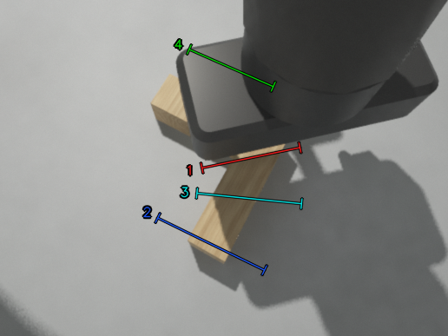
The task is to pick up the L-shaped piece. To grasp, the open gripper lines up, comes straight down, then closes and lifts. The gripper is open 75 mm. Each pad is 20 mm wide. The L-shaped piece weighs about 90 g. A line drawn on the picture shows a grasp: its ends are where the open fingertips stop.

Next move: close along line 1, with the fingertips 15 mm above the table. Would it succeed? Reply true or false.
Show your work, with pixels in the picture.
Open fingertips: (202, 168) and (299, 147)
Way in: clear.
The fingers overlap it by 16 mm from their tips.
Width at the pads: 53 mm
Once gripped, the pads press on it about 25° from head-on.
Weight: about 90 g
Center of mass: (223, 157), 23 mm horizontally from the middle of where it's gripped
The pads can hold that.
Answer: true
